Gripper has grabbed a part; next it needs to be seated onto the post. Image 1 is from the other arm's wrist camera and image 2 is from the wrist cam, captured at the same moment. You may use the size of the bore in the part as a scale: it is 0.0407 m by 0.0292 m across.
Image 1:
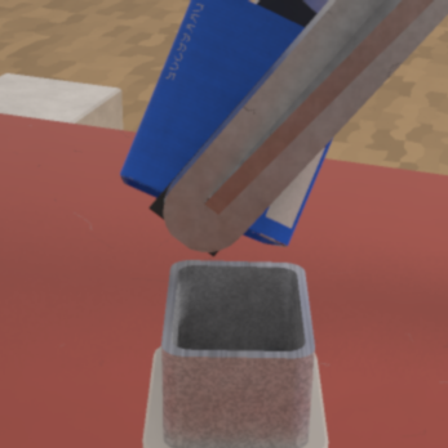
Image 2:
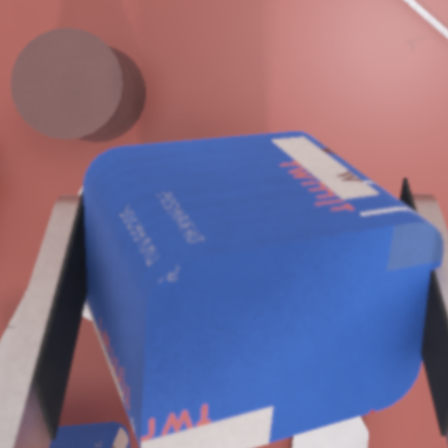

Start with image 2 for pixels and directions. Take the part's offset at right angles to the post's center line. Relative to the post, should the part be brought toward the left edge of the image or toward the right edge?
It should be brought toward the left edge.
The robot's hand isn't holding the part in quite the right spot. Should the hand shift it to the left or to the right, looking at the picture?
It should shift it to the left.
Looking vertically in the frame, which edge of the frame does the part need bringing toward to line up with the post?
The bottom edge
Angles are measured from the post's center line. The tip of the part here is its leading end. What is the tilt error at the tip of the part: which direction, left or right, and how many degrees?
Left, 24°
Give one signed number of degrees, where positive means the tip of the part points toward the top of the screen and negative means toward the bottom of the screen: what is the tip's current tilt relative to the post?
21
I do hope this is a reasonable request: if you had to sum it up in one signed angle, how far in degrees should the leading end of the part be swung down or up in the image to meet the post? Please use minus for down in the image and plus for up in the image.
-21°
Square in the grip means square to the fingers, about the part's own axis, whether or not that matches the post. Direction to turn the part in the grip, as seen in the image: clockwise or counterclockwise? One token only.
counterclockwise
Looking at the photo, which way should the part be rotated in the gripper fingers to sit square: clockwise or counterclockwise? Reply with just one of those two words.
counterclockwise
